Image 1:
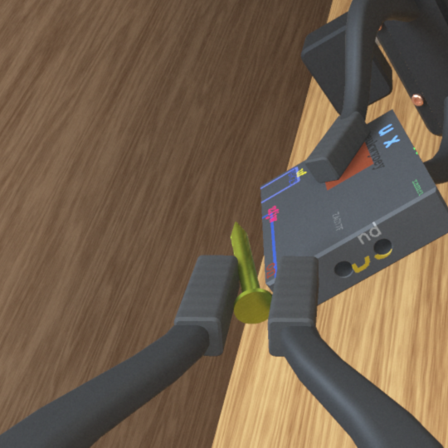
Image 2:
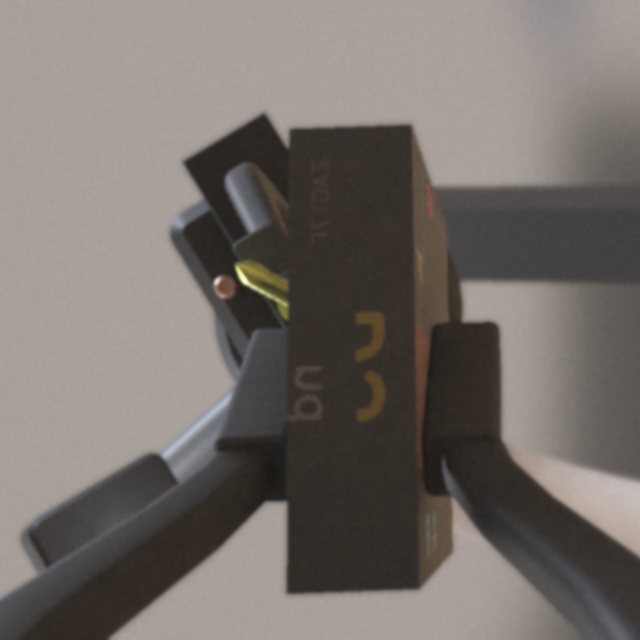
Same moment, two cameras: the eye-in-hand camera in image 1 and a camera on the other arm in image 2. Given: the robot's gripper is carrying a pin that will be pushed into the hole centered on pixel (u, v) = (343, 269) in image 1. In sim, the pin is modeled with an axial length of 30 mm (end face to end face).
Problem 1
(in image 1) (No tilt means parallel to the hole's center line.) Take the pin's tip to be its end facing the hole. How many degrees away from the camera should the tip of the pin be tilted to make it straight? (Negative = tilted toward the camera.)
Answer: 6°
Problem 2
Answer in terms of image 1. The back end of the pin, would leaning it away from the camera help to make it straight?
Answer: No
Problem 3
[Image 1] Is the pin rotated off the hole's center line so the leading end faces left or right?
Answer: Left
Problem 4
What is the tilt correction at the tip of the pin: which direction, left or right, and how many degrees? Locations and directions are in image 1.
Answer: Right, 7°
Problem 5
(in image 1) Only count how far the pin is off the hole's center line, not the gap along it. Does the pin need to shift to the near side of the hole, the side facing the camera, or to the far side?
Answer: far
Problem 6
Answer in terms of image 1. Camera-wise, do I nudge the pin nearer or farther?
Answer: farther
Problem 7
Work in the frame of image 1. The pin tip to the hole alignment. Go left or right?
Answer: Right
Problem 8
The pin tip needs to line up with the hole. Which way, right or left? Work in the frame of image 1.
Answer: Right
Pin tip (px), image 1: (236, 222)
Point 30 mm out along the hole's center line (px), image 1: (362, 348)
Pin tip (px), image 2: (237, 264)
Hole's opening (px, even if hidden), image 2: (408, 346)
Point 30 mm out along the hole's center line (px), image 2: (425, 364)
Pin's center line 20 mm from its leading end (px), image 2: (282, 290)
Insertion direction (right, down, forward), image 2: [0.00, -0.21, -0.98]
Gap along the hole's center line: 2 mm
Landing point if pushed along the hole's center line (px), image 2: (234, 262)
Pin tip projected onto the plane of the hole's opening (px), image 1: (236, 219)
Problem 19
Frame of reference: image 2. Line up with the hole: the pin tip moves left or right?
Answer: Right
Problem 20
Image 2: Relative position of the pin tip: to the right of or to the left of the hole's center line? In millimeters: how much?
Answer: Left, 27 mm
